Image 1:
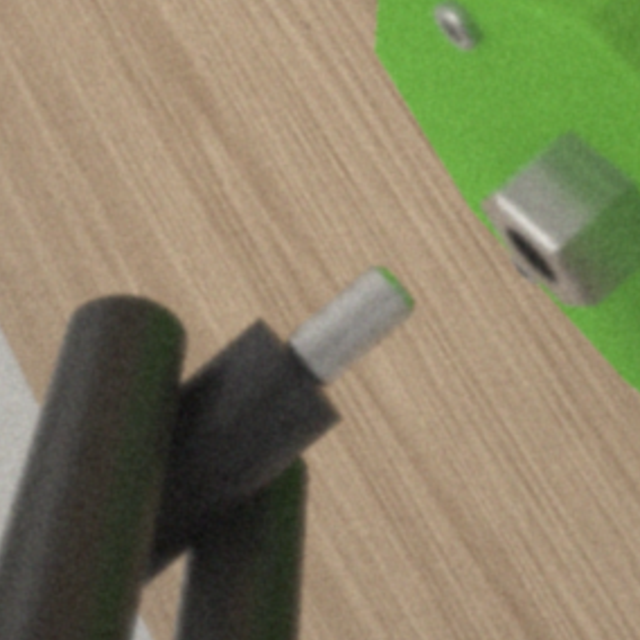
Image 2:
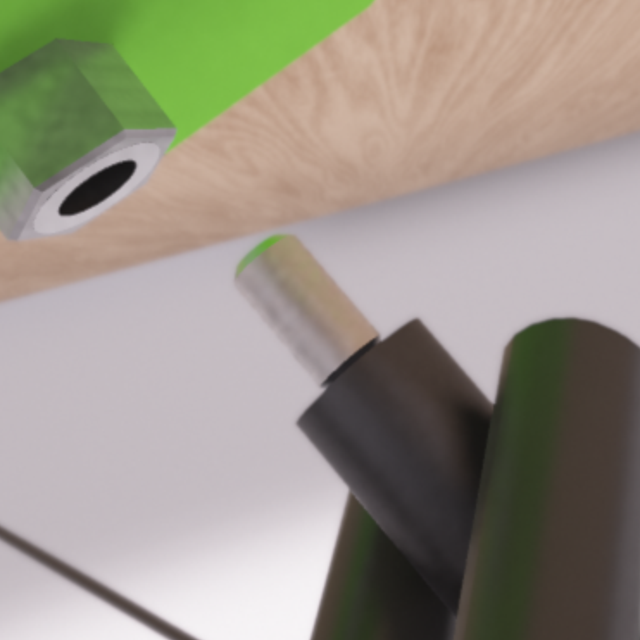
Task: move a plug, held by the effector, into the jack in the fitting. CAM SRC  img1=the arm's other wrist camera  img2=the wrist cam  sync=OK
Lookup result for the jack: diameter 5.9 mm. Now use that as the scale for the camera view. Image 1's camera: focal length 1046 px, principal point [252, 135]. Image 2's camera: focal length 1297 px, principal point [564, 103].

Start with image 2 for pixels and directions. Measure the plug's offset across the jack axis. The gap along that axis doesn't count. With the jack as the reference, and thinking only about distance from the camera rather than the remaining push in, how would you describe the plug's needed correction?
Closer to the camera
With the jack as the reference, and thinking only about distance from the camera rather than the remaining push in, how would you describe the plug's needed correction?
Closer to the camera
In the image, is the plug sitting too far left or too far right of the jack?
Right
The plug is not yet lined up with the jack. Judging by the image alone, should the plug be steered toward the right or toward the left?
Toward the left
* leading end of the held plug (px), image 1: [399, 283]
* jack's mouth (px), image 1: [531, 254]
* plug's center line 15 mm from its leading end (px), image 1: [264, 398]
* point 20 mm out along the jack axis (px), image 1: [339, 418]
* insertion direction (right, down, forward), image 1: [0.77, -0.63, 0.09]
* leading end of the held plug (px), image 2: [257, 251]
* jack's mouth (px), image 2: [97, 187]
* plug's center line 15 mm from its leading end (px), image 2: [395, 414]
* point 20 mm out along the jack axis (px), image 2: [276, 426]
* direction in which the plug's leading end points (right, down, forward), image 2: [-0.67, -0.73, 0.15]
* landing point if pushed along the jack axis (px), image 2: [183, 155]
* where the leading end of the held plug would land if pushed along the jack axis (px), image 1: [478, 217]
